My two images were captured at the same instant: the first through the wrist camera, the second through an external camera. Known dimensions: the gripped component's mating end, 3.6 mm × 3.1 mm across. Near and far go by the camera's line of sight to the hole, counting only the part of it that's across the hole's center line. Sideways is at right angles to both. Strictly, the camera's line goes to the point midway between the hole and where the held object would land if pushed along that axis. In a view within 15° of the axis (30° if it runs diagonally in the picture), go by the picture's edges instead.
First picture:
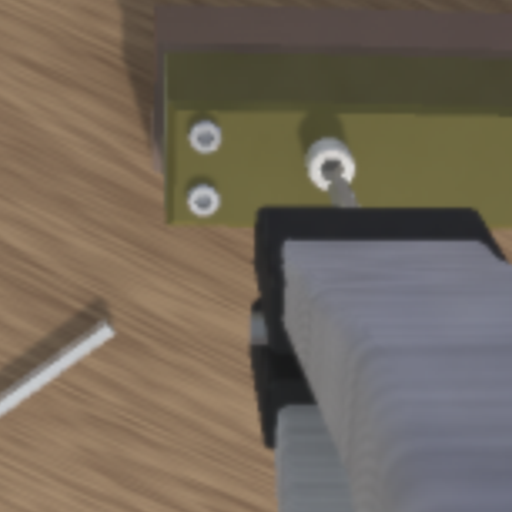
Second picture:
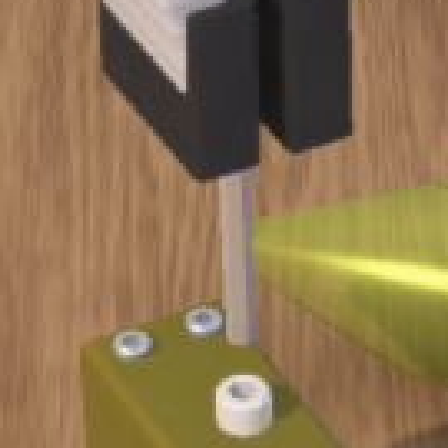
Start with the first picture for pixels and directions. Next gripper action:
It's lined up and straight, so slide it straight in.
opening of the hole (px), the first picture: [331, 169]
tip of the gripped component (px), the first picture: [338, 188]
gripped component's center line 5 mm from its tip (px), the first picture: [343, 200]
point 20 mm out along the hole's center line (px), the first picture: [350, 218]
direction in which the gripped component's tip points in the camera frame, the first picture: [0.00, -0.34, 0.94]
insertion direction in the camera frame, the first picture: [0.01, -0.34, 0.94]
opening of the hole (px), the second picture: [243, 390]
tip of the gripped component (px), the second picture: [241, 338]
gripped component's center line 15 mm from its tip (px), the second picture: [237, 238]
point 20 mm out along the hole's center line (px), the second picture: [238, 257]
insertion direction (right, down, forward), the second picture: [0.08, 0.82, 0.57]
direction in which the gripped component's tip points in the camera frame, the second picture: [0.09, 0.81, 0.58]
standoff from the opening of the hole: 7.9 mm
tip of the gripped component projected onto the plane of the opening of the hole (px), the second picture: [243, 390]
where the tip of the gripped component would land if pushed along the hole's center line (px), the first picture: [331, 169]
